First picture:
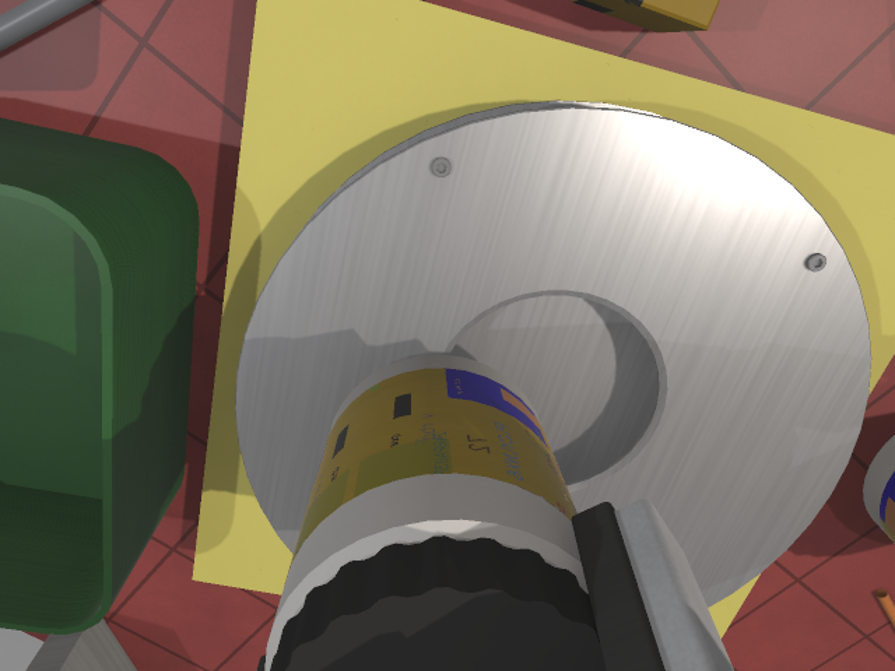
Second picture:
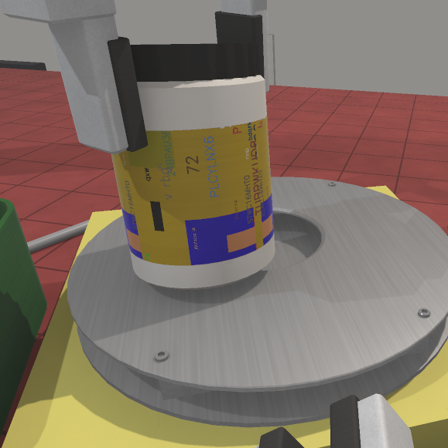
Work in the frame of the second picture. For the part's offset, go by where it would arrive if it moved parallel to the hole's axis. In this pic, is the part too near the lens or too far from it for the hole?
Too near
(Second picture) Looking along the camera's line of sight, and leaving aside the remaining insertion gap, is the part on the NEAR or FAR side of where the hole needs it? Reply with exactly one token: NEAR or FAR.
NEAR
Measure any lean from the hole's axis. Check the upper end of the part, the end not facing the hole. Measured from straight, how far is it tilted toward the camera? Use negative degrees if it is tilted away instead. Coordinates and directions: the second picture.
-7°
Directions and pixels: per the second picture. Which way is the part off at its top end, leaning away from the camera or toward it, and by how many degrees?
Away from the camera, 7°
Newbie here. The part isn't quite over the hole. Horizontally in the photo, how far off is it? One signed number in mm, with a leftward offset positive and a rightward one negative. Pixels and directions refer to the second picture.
+27 mm
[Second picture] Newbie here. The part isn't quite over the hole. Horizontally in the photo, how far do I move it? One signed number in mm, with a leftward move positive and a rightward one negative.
-27 mm
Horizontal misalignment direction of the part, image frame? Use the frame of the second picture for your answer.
left
